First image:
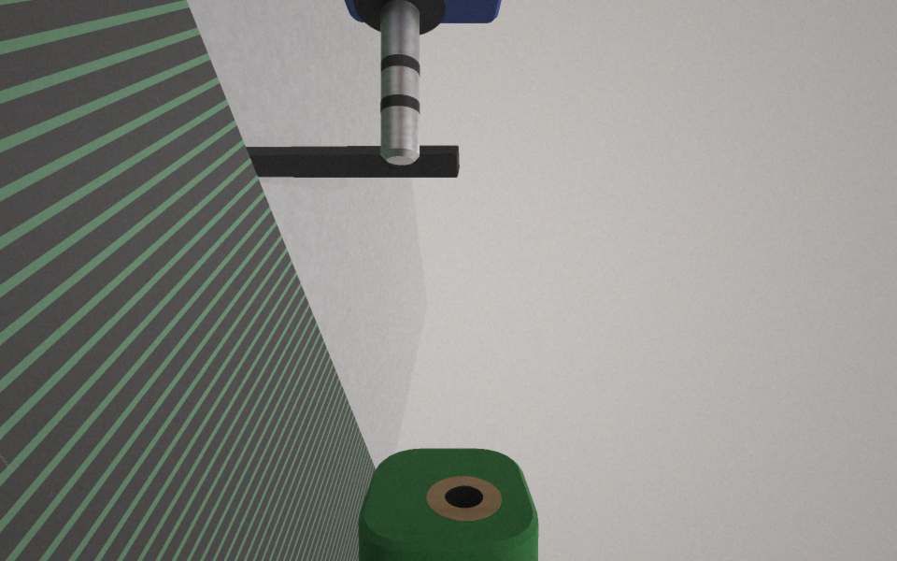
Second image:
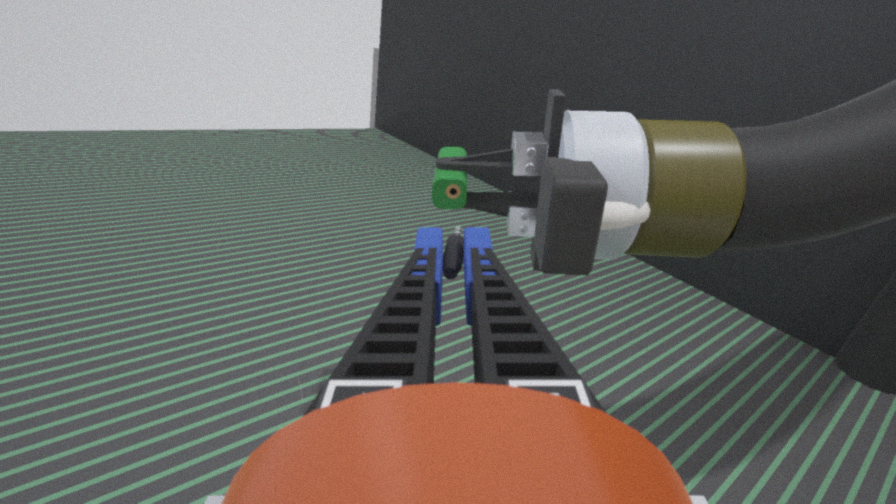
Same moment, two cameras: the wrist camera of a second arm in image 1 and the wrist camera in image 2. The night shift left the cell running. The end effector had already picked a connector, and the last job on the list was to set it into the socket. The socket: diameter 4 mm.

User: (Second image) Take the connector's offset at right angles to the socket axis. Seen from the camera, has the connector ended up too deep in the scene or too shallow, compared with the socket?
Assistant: Too deep

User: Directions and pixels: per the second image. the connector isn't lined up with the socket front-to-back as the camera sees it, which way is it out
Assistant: back, away from the camera

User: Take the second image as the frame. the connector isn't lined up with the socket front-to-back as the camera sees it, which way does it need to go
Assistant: forward, toward the camera

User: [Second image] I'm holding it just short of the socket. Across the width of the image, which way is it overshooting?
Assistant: To the right.

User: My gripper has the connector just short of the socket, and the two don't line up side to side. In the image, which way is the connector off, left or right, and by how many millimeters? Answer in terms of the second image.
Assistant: Right, 4 mm

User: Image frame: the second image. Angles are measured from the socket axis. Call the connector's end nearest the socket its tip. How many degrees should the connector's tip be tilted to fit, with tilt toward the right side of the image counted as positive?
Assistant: -4°
